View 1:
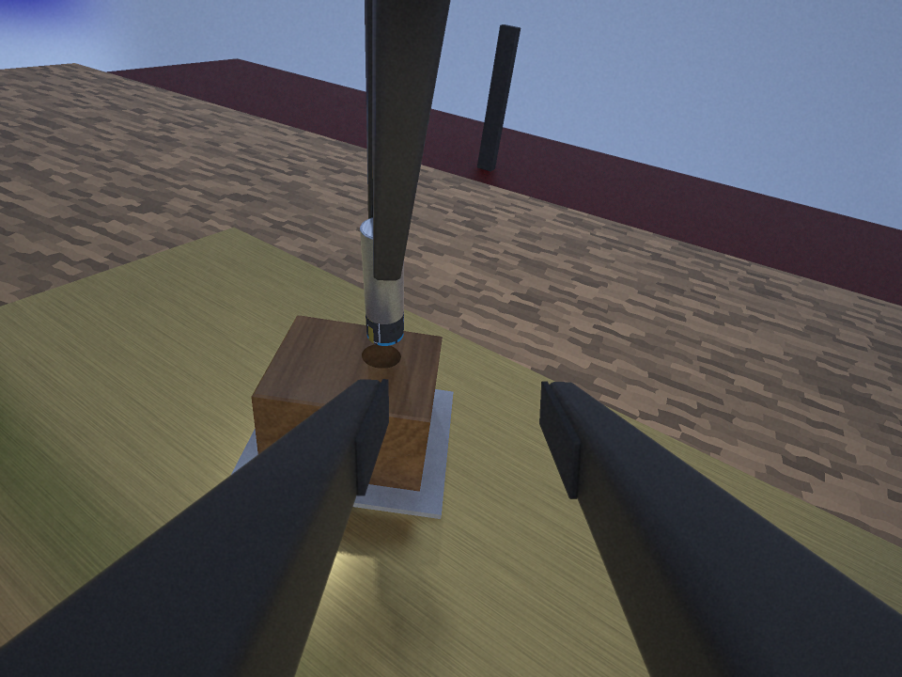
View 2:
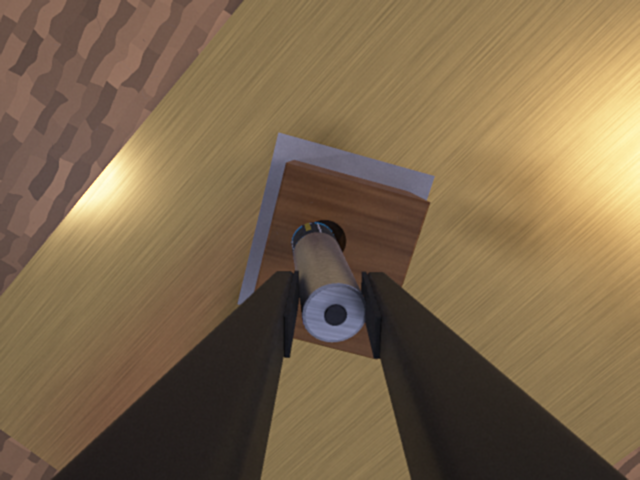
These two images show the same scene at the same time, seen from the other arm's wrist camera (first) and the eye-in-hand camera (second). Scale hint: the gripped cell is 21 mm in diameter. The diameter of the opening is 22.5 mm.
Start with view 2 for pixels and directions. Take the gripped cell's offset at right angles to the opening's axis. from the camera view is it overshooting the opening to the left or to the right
to the left

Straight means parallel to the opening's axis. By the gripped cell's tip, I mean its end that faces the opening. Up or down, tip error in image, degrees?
Up 5.4°

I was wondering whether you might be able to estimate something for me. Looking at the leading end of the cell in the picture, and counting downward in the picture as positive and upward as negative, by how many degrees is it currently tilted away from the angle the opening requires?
-5.4°

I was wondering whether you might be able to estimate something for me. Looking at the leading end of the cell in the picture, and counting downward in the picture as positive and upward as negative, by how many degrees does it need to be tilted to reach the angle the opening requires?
+5.4°

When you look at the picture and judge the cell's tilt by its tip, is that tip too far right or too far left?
The tip is too far left.

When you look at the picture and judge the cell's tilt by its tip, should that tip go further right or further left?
The tip should go further right.

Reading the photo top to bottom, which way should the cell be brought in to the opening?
Toward the bottom

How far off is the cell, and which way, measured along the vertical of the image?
2.0 mm toward the top

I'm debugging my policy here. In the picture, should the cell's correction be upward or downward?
Downward
